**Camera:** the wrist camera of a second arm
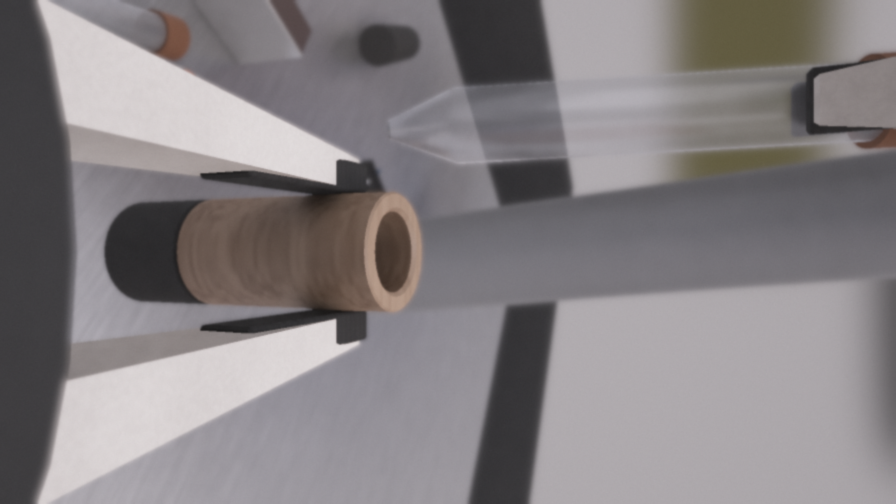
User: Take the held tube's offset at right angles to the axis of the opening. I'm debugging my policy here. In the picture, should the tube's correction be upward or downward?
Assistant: Downward

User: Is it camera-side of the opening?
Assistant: Yes.

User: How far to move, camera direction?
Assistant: 2.1 mm away from the camera.

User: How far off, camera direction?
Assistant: 2.1 mm too close to the camera.

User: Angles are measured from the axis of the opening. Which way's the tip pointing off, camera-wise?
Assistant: Toward the camera.

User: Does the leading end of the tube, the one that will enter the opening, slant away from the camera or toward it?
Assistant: toward
